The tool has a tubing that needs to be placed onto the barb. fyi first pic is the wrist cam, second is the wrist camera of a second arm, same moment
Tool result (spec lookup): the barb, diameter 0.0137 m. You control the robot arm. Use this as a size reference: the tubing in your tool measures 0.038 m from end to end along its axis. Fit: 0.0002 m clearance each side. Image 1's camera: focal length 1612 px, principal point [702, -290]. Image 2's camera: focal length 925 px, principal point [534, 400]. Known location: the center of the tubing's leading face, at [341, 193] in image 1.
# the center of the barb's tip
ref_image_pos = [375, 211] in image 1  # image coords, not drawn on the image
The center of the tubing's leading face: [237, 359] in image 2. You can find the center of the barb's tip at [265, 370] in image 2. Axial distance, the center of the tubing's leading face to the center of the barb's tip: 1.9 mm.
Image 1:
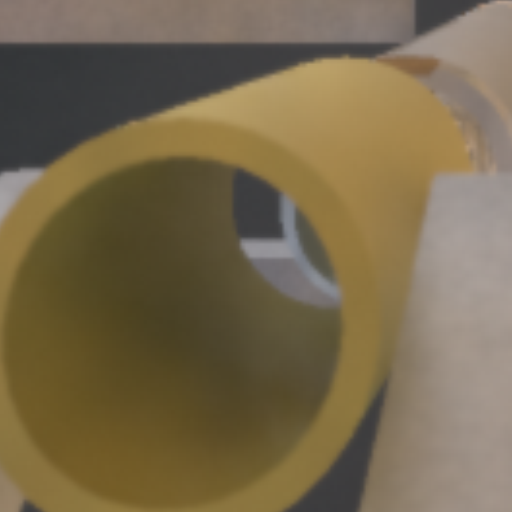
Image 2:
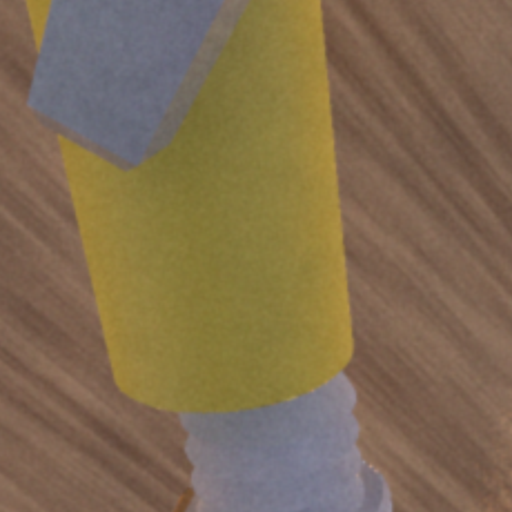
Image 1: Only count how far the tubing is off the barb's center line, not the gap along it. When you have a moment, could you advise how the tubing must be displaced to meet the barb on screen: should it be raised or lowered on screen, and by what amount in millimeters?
Lowered, 1 mm
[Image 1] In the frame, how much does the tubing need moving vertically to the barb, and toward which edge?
1 mm, toward the bottom edge
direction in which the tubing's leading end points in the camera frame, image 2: [-0.01, 0.88, 0.47]
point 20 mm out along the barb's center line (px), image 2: [230, 107]
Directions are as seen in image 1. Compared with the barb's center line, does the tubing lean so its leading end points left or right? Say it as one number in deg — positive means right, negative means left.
-0.2
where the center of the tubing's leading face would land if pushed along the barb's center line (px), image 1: [346, 189]
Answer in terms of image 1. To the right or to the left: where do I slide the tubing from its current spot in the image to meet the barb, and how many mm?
To the right, 2 mm
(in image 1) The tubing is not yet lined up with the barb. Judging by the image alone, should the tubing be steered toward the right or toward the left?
Toward the right
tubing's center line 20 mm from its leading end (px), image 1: [270, 251]
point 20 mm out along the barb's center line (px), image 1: [312, 276]
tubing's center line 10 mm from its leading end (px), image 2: [216, 231]
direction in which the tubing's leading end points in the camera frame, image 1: [-0.03, 0.14, 0.99]
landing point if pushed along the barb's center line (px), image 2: [240, 381]
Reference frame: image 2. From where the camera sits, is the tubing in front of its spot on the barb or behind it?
in front
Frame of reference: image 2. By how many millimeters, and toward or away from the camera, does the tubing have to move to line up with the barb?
1 mm away from the camera.
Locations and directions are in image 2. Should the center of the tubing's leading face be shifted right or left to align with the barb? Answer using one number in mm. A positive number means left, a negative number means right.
-2
